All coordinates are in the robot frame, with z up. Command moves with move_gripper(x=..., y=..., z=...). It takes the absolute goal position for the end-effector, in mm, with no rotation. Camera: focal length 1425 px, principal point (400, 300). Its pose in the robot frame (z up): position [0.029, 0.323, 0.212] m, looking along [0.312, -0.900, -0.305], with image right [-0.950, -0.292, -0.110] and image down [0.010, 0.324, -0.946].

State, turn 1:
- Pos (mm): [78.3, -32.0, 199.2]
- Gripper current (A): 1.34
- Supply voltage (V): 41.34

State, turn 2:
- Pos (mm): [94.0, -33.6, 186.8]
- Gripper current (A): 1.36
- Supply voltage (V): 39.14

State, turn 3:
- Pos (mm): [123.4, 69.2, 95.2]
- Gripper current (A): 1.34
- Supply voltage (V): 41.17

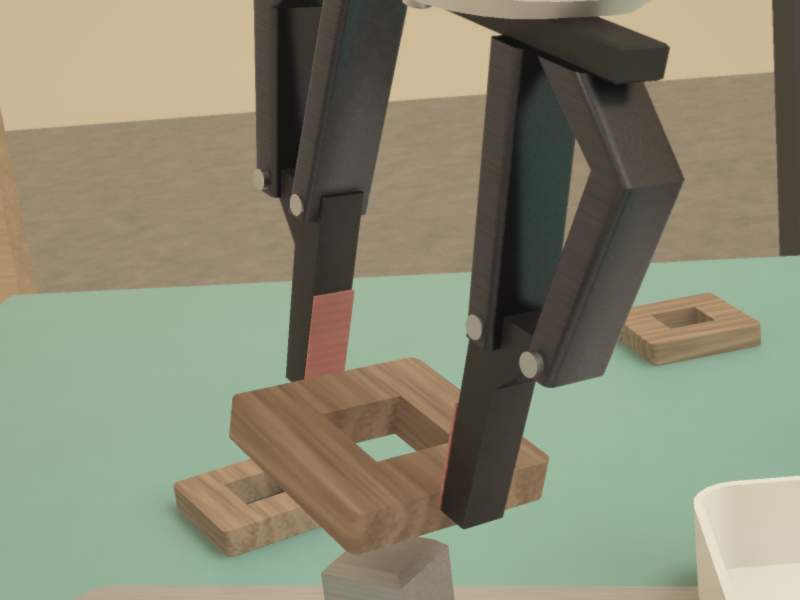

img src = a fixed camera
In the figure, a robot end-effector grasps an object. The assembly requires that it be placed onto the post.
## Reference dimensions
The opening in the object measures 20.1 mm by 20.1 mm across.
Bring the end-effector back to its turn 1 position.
move_gripper(x=78.3, y=-32.0, z=199.2)
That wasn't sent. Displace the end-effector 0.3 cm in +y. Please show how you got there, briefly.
Now at [123.4, 69.2, 95.2]
Move by [0.0, 3.0, 0.0]
x: 123.4 + 0.0 = 123.4
y: 69.2 + 3.0 = 72.2
z: 95.2 + 0.0 = 95.2
=> move_gripper(x=123.4, y=72.2, z=95.2)
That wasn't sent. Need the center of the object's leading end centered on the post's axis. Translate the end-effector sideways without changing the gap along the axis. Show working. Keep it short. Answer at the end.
Now at [123.4, 69.2, 95.2]
Move by [0.9, 3.6, 0.0]
x: 123.4 + 0.9 = 124.3
y: 69.2 + 3.6 = 72.8
z: 95.2 + 0.0 = 95.2
=> move_gripper(x=124.3, y=72.8, z=95.2)
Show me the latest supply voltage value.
41.17 V
